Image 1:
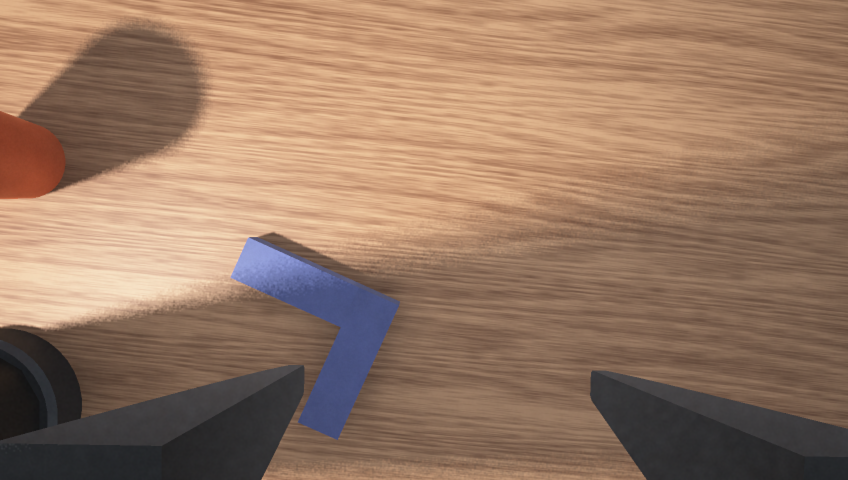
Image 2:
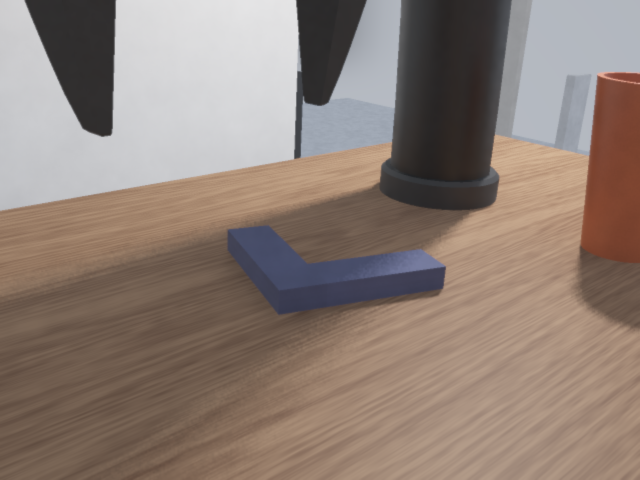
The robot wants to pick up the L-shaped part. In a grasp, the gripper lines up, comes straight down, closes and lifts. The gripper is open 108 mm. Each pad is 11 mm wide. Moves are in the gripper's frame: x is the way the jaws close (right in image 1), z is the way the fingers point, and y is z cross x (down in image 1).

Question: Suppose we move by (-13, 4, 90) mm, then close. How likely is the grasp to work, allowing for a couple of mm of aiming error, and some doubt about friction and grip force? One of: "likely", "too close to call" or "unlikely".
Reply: likely

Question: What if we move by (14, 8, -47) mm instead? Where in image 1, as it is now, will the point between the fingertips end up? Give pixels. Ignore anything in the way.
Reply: (511, 472)

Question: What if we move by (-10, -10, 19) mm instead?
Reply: (421, 341)
